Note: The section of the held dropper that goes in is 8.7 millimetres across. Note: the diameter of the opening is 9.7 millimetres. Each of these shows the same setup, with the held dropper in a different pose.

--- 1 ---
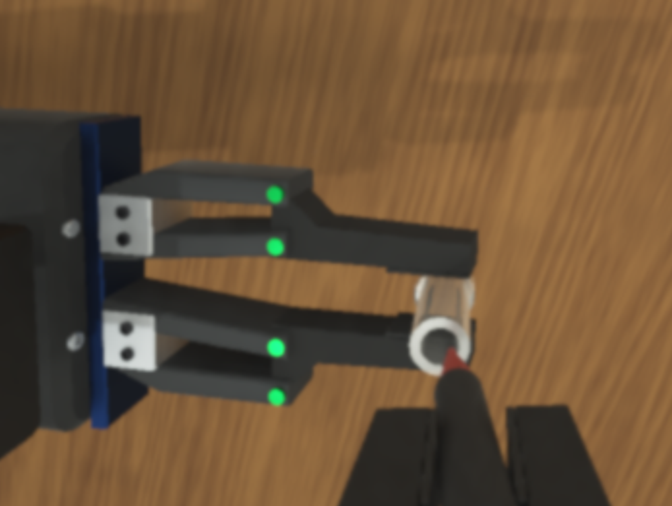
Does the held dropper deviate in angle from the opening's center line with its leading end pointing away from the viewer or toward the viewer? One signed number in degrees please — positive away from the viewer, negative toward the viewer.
13
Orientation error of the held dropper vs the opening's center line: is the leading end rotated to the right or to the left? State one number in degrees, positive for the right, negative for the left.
-3
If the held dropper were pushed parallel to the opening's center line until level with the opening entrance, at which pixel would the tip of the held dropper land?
(451, 346)

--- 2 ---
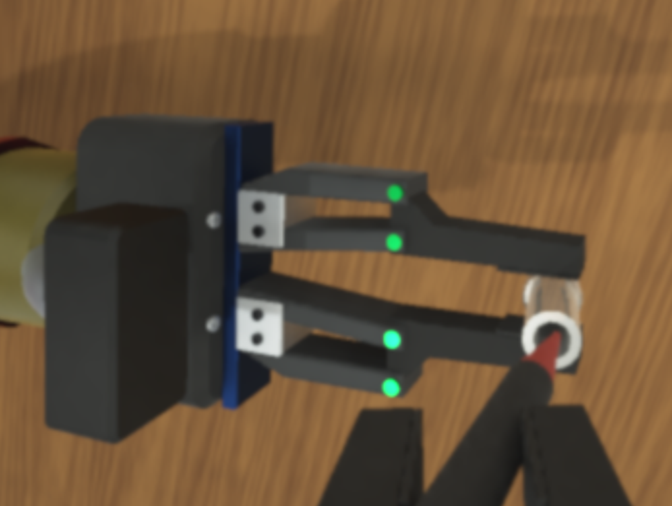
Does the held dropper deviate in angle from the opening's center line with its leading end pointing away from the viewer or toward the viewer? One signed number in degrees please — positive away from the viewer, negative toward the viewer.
5
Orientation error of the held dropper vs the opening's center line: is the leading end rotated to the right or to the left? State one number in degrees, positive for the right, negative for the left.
10
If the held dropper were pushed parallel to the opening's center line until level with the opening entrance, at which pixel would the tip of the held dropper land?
(556, 320)

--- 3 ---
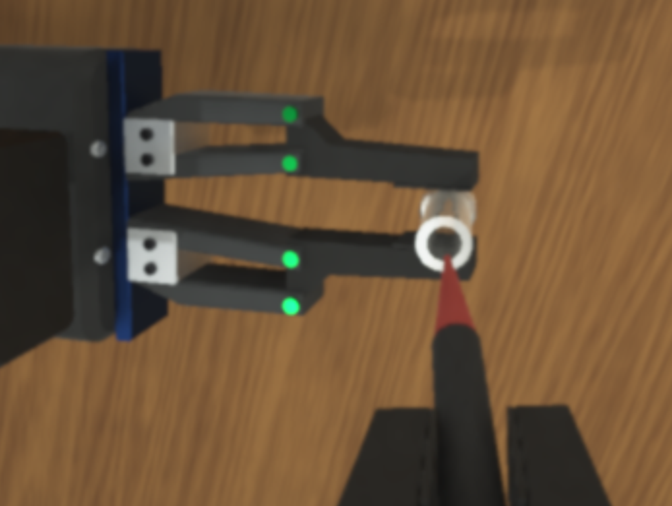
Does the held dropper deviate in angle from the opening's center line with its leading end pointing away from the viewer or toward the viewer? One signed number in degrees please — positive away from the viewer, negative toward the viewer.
-11
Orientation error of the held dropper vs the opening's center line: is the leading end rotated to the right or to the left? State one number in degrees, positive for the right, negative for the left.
-6
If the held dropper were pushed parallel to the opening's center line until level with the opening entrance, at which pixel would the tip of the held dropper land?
(449, 234)

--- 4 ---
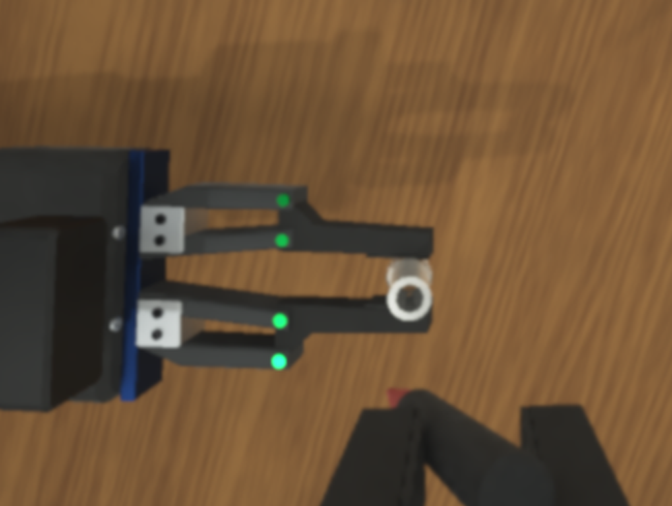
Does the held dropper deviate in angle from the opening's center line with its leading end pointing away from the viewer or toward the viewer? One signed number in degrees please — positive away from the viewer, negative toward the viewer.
14
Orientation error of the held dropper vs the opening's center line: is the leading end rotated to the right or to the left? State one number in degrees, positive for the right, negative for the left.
-11
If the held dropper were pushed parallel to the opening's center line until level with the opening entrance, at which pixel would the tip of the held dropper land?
(394, 308)

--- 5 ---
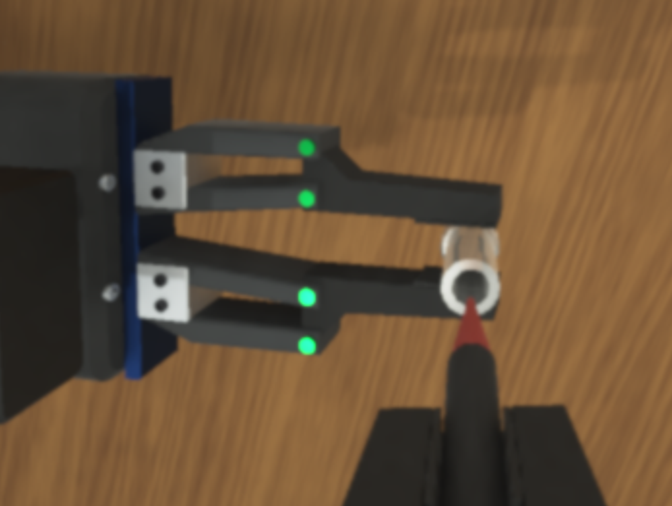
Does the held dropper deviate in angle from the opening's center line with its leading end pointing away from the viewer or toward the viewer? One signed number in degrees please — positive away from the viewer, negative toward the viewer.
0
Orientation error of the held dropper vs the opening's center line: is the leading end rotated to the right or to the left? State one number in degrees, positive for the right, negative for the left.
0
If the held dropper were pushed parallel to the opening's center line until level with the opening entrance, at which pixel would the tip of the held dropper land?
(470, 287)

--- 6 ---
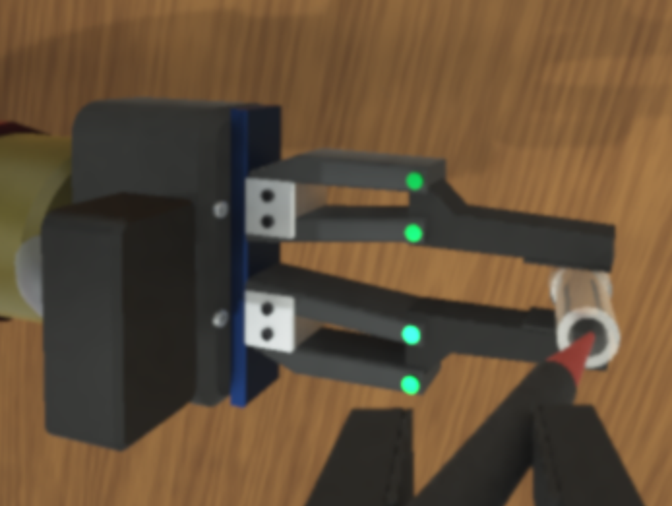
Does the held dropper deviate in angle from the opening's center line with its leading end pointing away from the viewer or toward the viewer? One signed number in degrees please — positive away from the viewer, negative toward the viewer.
8
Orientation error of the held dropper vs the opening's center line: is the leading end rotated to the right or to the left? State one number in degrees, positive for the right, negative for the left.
17
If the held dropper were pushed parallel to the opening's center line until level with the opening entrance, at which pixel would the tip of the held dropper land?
(590, 331)

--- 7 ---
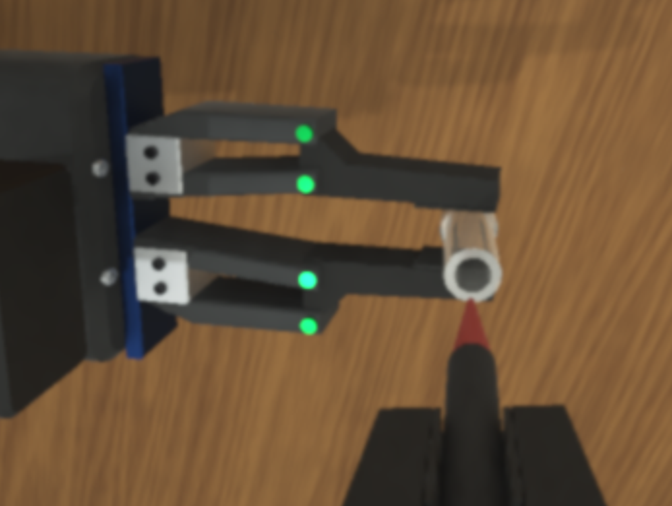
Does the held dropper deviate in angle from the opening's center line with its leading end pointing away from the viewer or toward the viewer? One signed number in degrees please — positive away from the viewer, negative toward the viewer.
5
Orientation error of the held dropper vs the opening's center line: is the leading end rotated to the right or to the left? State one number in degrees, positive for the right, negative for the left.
1
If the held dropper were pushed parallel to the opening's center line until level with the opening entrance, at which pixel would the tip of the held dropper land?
(469, 280)

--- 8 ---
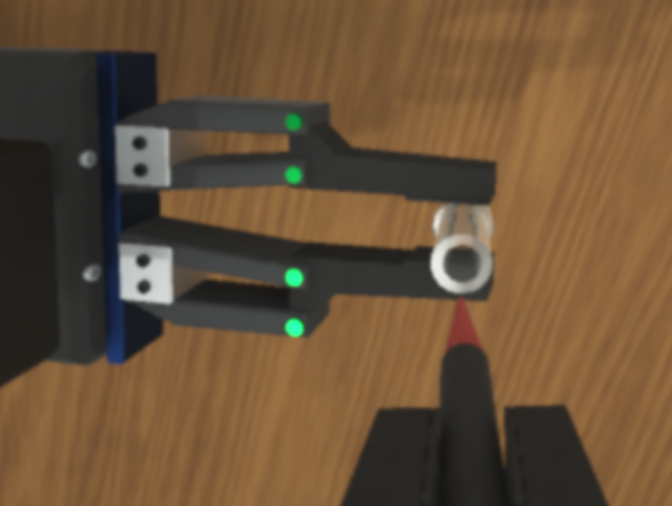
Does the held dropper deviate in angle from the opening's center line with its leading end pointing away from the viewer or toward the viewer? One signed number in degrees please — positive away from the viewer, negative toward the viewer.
0
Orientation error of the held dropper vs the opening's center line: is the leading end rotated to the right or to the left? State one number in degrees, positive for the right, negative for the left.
-2
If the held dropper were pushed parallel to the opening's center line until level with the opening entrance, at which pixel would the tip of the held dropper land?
(460, 296)
